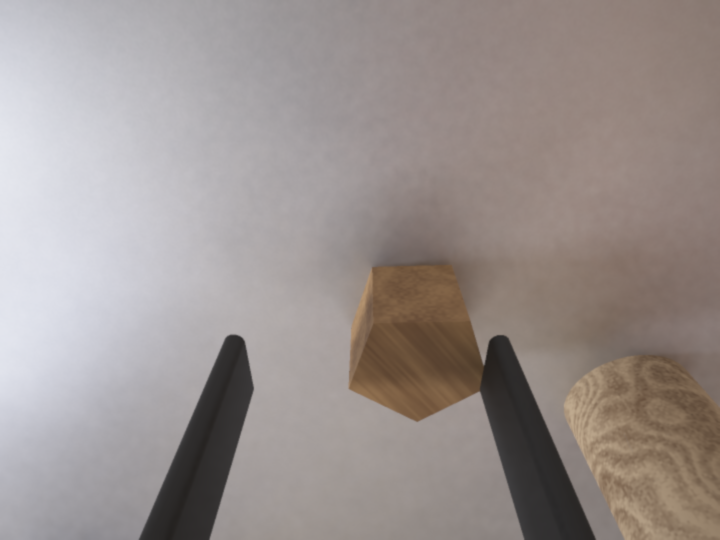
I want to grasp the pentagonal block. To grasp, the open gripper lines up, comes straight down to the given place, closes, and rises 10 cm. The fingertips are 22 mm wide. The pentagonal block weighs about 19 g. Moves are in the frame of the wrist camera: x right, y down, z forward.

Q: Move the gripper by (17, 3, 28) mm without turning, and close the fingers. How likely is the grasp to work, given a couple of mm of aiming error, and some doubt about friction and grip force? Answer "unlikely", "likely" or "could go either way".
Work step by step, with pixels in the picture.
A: Open fingertips: (319, 354) and (508, 355)
Their height above the table: 7 mm
Way in: clear.
The fingers overlap it by 22 mm from their tips.
Width at the pads: 40 mm
Once gripped, the pads press on it head-on.
Weight: about 19 g
Center of mass: (414, 337), 12 mm horizontally from the middle of where it's gripped
The pads can hold that.
Answer: likely

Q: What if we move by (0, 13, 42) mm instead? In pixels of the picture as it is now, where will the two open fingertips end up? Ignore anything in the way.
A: (278, 376) and (451, 376)
